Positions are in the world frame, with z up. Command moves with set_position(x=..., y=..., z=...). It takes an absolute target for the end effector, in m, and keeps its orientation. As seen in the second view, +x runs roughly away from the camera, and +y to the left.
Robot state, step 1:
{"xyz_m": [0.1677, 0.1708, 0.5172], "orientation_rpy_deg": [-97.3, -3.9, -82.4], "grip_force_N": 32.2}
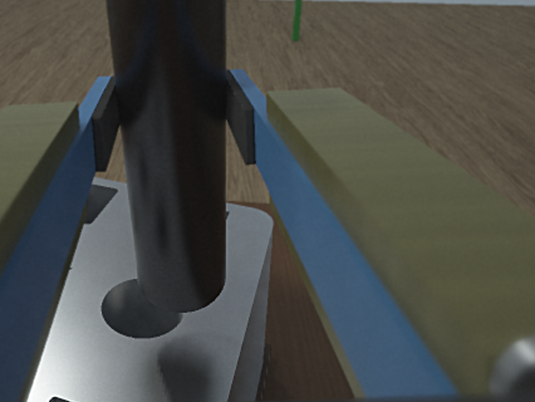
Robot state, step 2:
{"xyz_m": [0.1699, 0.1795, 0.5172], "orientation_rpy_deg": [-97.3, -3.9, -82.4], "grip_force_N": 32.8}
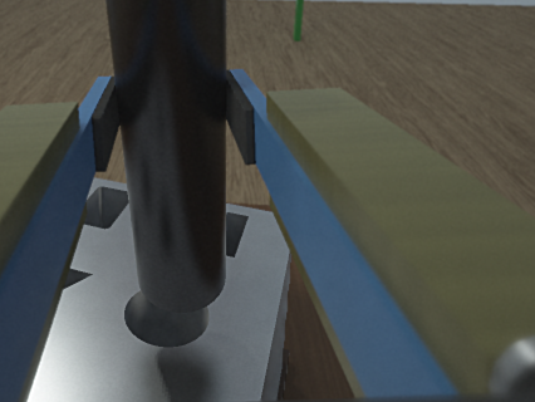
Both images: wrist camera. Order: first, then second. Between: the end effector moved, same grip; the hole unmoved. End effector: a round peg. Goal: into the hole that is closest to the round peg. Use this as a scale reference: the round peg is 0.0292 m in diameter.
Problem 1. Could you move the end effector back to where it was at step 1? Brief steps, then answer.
Now at [0.1699, 0.1795, 0.5172]
Move by [-0.0022, -0.0087, 0.0000]
x: 0.1699 - 0.0022 = 0.1677
y: 0.1795 - 0.0087 = 0.1708
z: 0.5172 + 0.0000 = 0.5172
Answer: set_position(x=0.1677, y=0.1708, z=0.5172)

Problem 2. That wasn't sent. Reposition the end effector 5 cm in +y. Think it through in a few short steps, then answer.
Now at [0.1699, 0.1795, 0.5172]
Move by [0.0000, 0.0500, 0.0000]
x: 0.1699 + 0.0000 = 0.1699
y: 0.1795 + 0.0500 = 0.2295
z: 0.5172 + 0.0000 = 0.5172
Answer: set_position(x=0.1699, y=0.2295, z=0.5172)

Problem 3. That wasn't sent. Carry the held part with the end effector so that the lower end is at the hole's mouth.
set_position(x=0.1733, y=0.1845, z=0.4974)
